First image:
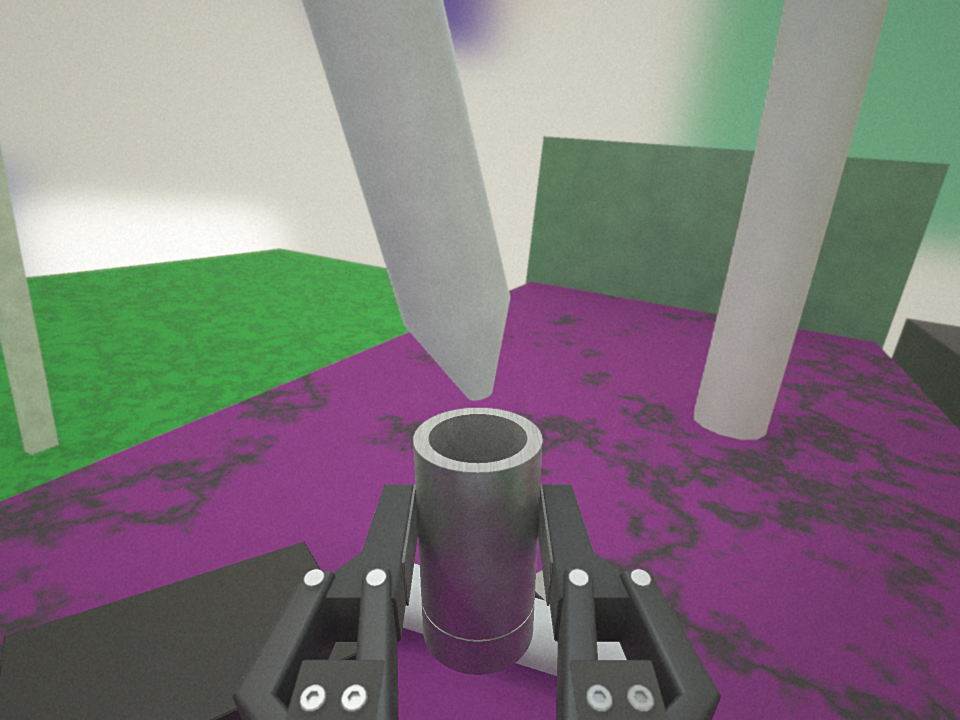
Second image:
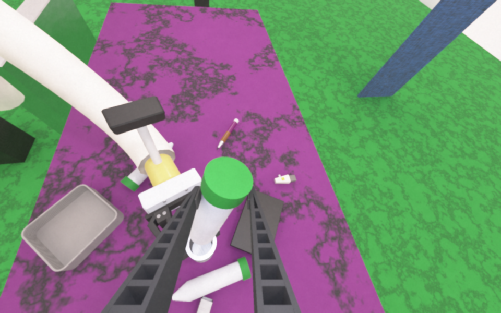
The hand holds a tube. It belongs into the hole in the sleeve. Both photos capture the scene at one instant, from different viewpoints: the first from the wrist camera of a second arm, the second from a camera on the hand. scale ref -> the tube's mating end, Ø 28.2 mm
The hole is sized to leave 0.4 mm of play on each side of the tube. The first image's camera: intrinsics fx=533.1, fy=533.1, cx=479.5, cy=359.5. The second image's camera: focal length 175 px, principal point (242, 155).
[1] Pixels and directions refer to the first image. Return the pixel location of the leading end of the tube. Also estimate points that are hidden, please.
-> (479, 393)
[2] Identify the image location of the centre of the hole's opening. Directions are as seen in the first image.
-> (477, 436)
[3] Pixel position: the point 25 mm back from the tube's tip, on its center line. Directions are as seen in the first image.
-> (457, 310)
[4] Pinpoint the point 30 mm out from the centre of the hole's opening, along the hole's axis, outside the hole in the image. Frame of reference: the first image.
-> (477, 339)
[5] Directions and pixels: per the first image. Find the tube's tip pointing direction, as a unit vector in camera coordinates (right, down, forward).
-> [0.23, 0.89, 0.39]
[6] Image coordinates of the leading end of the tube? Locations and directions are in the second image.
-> (198, 238)
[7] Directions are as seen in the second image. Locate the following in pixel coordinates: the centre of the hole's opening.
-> (201, 242)
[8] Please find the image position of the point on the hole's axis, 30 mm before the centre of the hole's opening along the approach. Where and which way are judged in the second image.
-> (200, 239)
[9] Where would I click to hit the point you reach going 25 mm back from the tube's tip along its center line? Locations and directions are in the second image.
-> (202, 231)
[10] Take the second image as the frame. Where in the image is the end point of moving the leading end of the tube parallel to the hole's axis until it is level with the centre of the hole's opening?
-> (199, 240)
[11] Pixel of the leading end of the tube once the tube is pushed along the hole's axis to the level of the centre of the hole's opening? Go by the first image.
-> (479, 442)
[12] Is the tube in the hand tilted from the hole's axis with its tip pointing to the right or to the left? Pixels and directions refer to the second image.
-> left
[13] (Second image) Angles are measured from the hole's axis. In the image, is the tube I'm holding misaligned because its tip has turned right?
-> No
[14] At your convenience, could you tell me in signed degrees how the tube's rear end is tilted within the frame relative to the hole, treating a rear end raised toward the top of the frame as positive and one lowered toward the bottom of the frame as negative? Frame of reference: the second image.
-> +9.6°
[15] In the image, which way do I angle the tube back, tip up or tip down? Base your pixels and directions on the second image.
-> Tip up
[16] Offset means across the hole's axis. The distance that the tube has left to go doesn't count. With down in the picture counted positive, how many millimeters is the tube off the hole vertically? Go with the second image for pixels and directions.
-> -2.6 mm
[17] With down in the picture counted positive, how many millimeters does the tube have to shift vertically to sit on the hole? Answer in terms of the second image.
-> 2.6 mm
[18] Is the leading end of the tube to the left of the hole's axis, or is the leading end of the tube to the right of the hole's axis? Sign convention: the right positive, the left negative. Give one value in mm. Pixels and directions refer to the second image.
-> -2.5
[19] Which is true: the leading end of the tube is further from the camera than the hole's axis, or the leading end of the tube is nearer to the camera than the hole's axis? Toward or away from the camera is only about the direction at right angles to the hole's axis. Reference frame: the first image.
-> nearer
